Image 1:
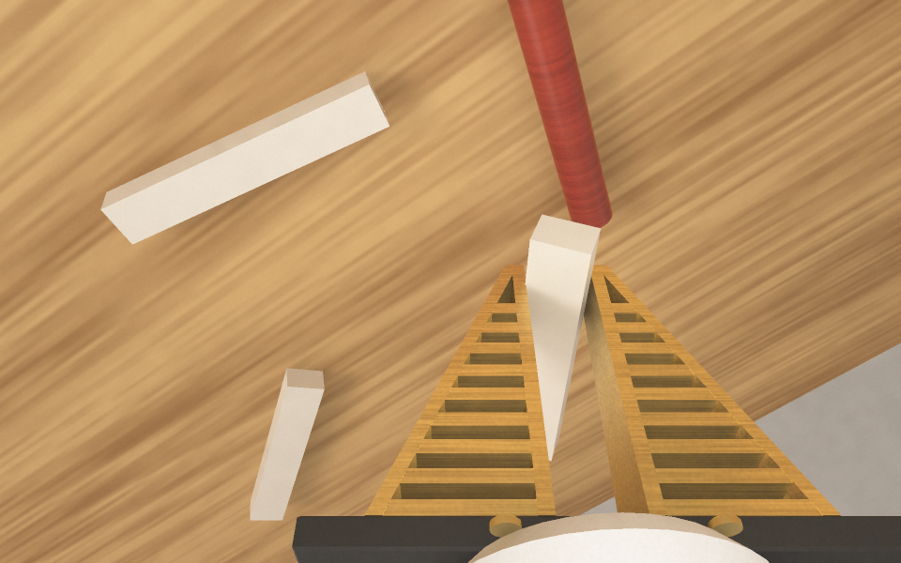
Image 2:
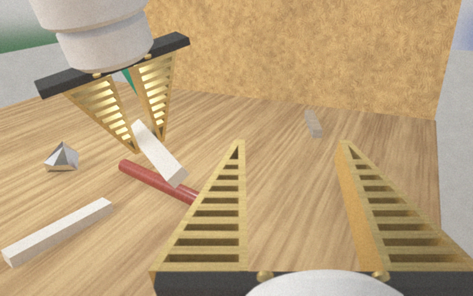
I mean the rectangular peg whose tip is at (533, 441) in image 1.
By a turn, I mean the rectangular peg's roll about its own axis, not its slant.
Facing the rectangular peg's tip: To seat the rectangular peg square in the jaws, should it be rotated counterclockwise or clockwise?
clockwise
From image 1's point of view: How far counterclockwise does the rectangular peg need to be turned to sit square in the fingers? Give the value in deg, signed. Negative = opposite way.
+22
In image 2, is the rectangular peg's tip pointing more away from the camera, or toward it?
toward
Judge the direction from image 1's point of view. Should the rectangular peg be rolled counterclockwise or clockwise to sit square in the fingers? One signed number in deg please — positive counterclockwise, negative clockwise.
+22
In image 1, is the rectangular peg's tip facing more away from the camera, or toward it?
away
